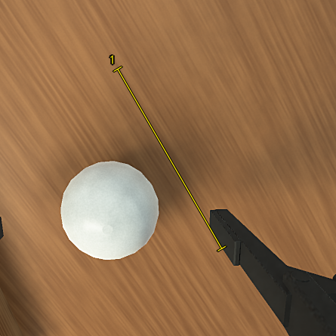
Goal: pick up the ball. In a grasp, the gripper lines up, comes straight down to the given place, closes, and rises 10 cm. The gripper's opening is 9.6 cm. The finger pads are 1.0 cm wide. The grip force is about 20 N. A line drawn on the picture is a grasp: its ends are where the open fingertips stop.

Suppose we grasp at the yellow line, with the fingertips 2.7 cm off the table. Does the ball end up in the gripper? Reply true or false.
false
